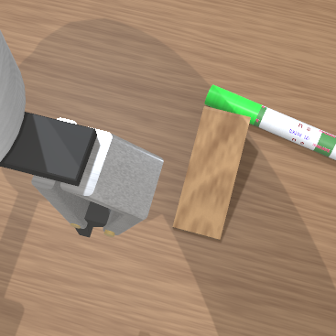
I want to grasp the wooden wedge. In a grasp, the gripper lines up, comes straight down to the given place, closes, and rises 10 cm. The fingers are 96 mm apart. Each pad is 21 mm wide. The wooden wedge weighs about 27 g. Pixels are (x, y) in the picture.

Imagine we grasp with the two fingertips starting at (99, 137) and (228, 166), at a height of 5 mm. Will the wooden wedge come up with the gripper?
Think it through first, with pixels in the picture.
Way in: a finger hits the wooden wedge at (241, 143).
Answer: No
